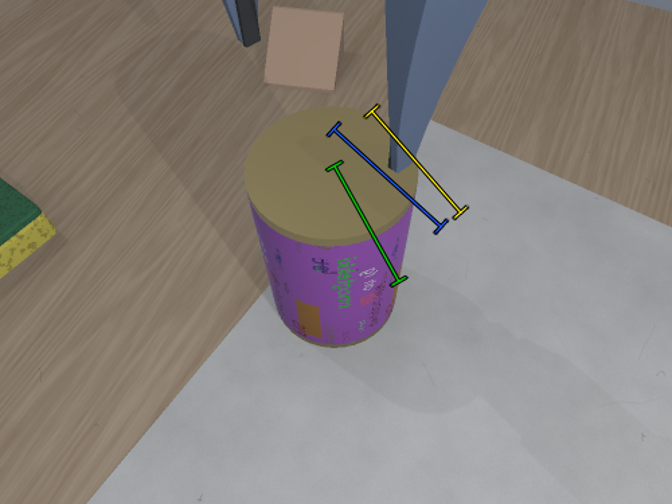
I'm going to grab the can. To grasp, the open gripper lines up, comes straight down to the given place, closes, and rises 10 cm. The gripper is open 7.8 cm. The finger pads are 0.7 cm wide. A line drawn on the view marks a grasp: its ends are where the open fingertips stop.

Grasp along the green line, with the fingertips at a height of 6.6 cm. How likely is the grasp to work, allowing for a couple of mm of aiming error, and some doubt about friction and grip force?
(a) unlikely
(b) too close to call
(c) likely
c
